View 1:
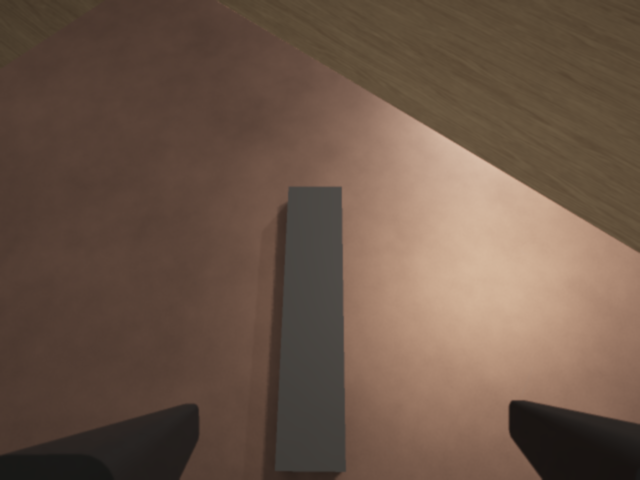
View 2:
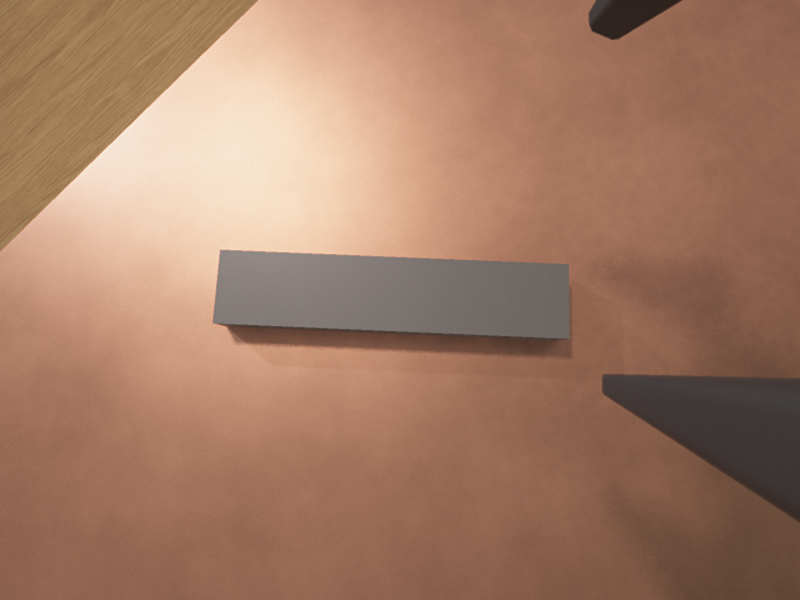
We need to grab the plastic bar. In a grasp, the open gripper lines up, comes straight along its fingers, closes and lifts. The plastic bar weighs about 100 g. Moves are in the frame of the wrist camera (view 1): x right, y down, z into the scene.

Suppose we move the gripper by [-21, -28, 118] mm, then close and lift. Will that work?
Yes.

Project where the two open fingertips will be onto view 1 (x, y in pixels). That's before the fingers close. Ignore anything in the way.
[220, 293] and [389, 291]
